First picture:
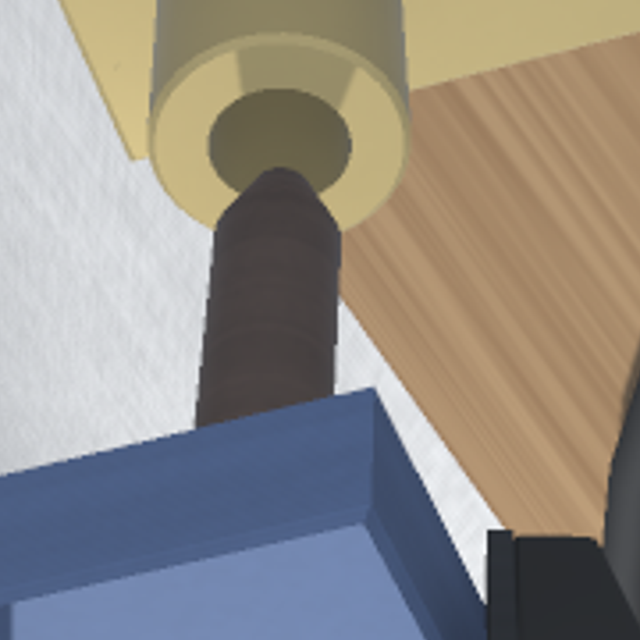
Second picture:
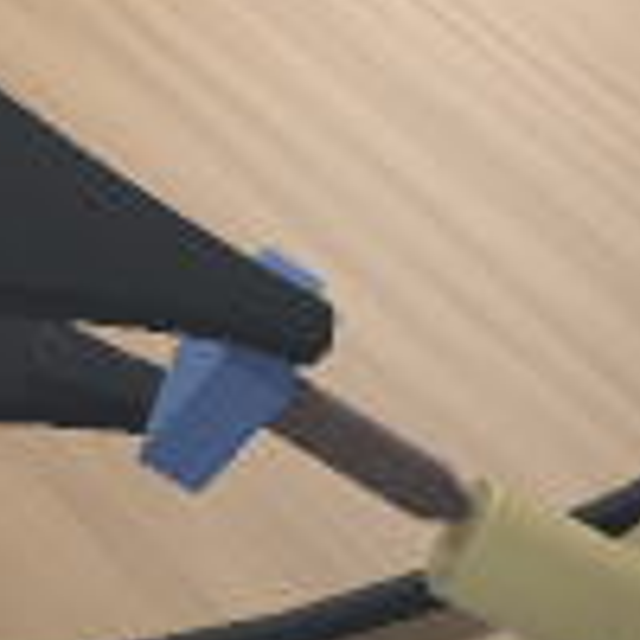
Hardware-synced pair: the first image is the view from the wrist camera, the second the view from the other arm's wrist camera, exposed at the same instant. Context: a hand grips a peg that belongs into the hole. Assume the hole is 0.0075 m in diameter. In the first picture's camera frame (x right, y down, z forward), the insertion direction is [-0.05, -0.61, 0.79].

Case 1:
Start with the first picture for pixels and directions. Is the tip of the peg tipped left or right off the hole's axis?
right

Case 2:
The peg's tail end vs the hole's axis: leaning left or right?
left

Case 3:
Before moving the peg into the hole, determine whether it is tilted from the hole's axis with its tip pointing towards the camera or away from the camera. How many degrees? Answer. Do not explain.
3° towards

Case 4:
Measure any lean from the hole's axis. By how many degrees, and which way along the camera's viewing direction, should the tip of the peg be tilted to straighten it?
3° away from the camera

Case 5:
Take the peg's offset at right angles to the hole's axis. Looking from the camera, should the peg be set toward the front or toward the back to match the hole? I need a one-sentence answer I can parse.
It should be set toward the front.

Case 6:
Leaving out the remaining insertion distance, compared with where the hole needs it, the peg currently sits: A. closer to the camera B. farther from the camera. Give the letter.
B
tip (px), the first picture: (281, 189)
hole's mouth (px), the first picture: (279, 146)
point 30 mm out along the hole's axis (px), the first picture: (279, 570)
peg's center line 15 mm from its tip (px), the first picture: (266, 393)
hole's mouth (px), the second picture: (458, 533)
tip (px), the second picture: (463, 511)
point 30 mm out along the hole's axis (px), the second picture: (204, 405)
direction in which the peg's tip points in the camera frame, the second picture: [0.79, 0.50, 0.36]
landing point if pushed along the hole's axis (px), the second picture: (465, 512)
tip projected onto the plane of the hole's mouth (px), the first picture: (281, 186)
